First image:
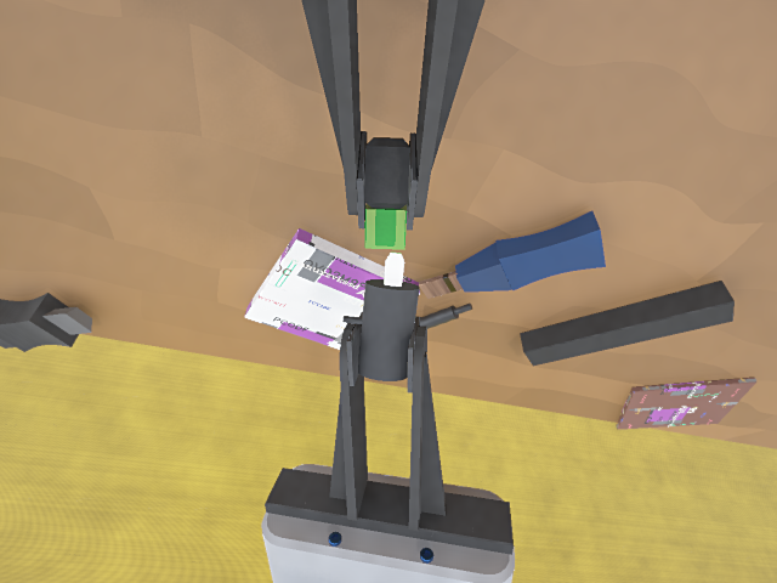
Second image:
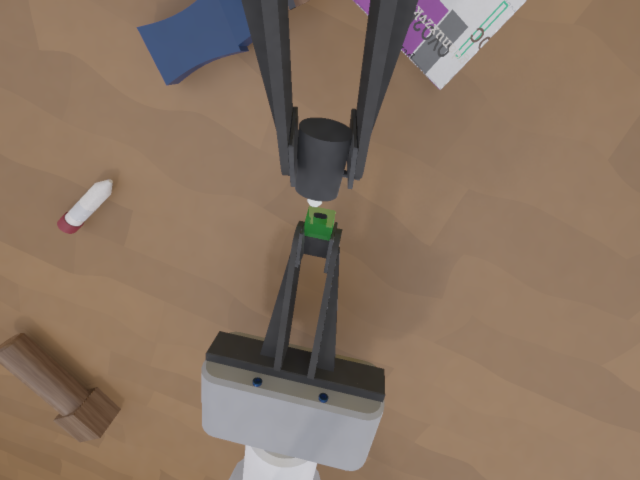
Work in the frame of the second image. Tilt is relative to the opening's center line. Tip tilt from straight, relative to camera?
5° away from the camera.
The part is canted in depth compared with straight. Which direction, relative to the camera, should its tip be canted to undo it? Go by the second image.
Toward the camera
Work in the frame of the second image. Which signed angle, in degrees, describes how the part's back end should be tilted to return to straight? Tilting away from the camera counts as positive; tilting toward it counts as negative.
+5°
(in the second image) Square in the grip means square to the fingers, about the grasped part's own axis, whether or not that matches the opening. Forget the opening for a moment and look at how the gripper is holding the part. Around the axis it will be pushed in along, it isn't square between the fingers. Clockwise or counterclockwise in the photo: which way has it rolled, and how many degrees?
clockwise, 8 degrees
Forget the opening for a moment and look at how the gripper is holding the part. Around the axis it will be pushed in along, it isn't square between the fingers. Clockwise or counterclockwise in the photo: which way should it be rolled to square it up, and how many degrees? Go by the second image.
counterclockwise, 8 degrees
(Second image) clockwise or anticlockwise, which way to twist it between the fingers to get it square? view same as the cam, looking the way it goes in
anticlockwise
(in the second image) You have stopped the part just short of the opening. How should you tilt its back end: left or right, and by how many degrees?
Left, 3°
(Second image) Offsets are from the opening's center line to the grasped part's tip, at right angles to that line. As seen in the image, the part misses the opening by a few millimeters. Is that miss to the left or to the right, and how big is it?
To the left, 2.9 mm
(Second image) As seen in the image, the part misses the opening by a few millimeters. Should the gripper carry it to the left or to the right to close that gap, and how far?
To the right, 2.9 mm
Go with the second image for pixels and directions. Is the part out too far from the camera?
Yes
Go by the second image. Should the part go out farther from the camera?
No
